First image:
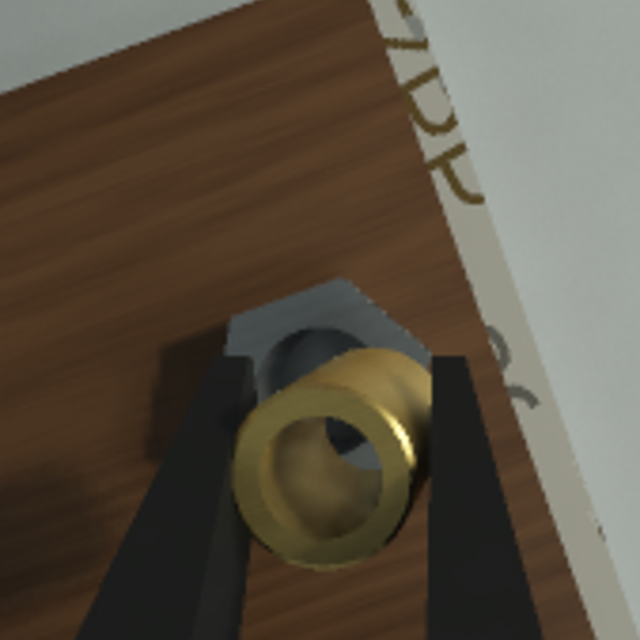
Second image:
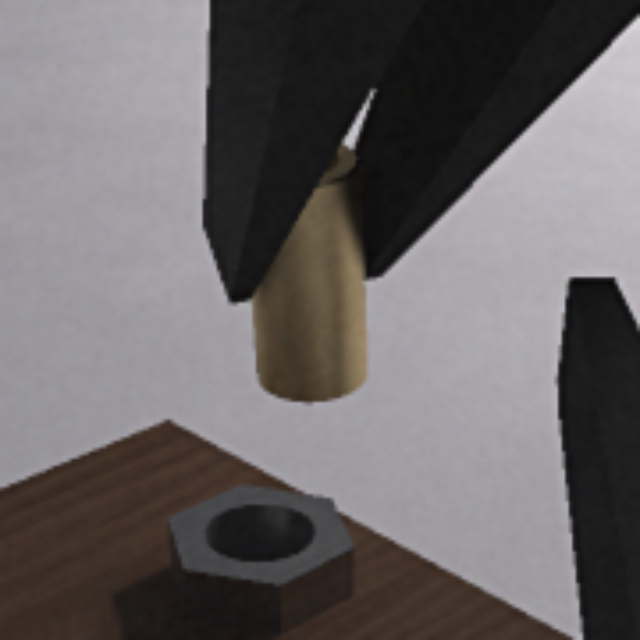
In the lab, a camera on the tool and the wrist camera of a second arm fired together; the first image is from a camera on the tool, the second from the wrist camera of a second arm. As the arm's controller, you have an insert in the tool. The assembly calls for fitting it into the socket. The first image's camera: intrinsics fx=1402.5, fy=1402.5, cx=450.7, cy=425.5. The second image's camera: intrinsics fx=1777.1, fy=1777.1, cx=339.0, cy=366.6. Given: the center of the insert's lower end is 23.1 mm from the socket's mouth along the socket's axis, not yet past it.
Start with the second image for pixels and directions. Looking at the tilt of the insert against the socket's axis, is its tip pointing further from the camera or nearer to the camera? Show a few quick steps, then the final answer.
If it were straight, the insert would be seen about 64° from end-on
It's seen about 58° from end-on
Its rear end leans 64 - 58 = 6° nearer to the camera, so its tip points further from the camera
Final answer: further
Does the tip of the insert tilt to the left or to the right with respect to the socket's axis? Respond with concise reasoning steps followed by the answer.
Tip at (312, 372)
20 mm back along its center line: (304, 234)
If it were straight, that would be at (312, 227)
The difference has a component of 7.6 px to the left
At about 8.11 px/mm, that's 7.6 / 8.11 = 0.9 mm
Its rear end leans asin(0.9 / 20) = 3° that way, so its tip points to the right
Final answer: right
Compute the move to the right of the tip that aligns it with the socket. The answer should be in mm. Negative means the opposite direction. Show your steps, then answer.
Tip at (312, 372), socket at (260, 532)
Gap along the axis ≈ 23.1 mm
Pushed straight in, it lands at (313, 526)
Its miss has a component of 53.8 px to the right
Scale that way ≈ 7.46 px/mm
Offset = 53.8 / 7.46 = 7.2 mm
Final answer: -7.2
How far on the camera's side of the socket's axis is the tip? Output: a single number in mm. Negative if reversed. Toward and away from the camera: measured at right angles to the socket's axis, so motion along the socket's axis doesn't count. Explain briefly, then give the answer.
Tip at (312, 372), socket at (260, 532)
Gap along the axis ≈ 23.1 mm
Pushed straight in, it lands at (313, 526)
Its miss has a component of 5.1 px further from the camera
Scale that way ≈ 3.91 px/mm
Offset = 5.1 / 3.91 = 1.3 mm
Final answer: -1.3
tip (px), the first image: (373, 421)
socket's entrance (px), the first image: (320, 392)
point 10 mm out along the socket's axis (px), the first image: (312, 398)
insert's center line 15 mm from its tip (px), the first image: (350, 446)
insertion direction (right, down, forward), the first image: [0.00, -0.08, 1.00]
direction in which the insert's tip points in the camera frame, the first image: [0.08, -0.14, 0.99]
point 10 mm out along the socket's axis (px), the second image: (258, 467)
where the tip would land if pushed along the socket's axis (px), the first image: (384, 406)
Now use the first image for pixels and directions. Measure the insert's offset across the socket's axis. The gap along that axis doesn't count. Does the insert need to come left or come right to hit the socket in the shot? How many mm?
Left, 7.2 mm
